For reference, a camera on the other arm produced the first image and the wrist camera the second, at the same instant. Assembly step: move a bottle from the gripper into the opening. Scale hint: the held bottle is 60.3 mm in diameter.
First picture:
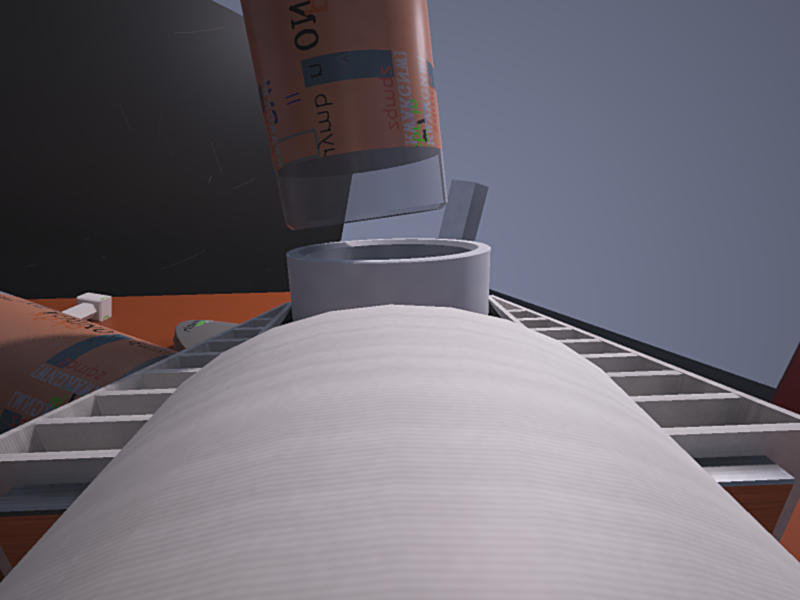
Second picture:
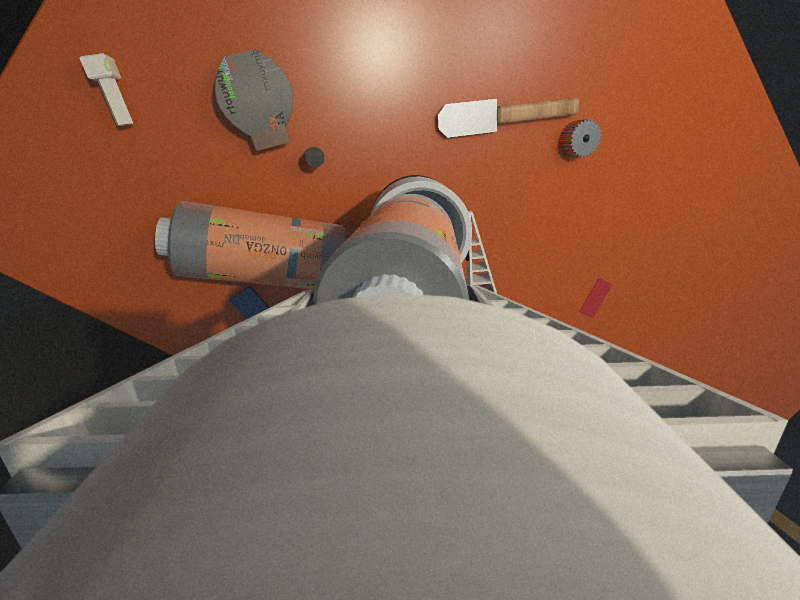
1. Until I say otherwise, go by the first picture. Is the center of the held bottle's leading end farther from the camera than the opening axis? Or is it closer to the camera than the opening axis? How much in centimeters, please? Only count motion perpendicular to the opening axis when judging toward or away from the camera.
farther, 0.2 cm
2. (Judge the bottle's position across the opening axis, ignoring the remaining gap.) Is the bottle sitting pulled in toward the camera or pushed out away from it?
Pushed out away from the camera, 2 mm.
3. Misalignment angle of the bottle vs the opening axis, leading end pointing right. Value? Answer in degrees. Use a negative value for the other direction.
6
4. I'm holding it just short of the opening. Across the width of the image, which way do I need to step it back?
To the right.
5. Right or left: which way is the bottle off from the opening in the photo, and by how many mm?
Left, 7 mm
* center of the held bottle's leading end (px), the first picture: (368, 219)
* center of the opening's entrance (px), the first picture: (388, 247)
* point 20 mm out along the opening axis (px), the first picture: (386, 192)
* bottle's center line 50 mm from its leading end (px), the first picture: (345, 73)
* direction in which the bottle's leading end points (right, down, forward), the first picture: [0.14, 0.96, 0.23]
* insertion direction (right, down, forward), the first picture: [0.03, 0.97, 0.25]
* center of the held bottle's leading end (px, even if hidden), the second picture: (410, 238)
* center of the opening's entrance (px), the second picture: (419, 235)
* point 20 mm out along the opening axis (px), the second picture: (422, 242)
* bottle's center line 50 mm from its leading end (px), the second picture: (405, 256)
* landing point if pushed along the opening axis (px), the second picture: (409, 234)
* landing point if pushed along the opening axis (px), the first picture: (369, 247)
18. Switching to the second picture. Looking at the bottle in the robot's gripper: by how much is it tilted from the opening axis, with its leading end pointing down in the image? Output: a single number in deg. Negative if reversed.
0
